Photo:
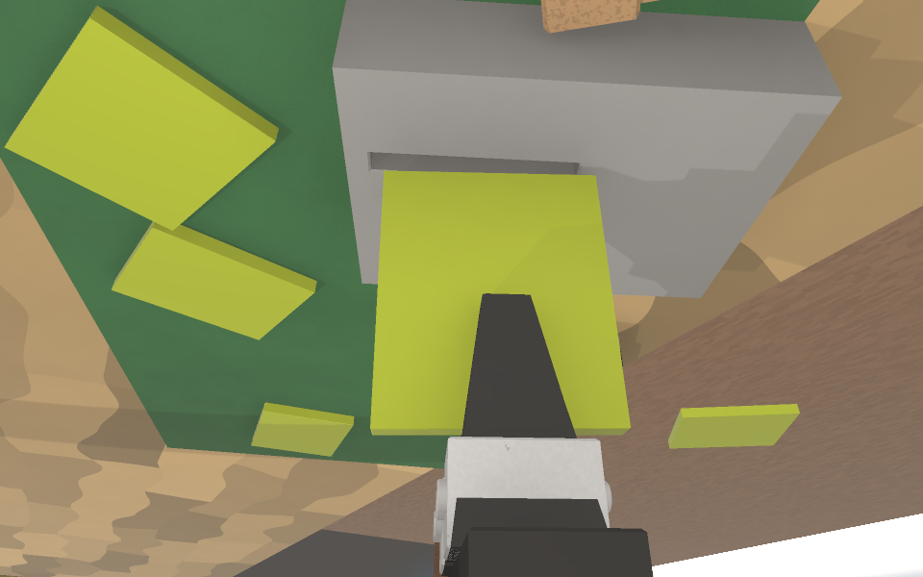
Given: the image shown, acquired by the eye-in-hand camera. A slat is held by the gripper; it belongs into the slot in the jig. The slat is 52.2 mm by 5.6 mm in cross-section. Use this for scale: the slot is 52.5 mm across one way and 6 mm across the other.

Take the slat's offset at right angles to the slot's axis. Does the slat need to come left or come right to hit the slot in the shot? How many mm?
Left, 4 mm

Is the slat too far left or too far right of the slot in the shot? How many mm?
Right, 4 mm

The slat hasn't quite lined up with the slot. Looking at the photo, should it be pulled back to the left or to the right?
It should be pulled back to the left.

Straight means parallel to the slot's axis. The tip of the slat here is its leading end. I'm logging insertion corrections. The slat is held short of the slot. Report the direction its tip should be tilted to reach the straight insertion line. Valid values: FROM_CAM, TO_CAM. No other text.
FROM_CAM
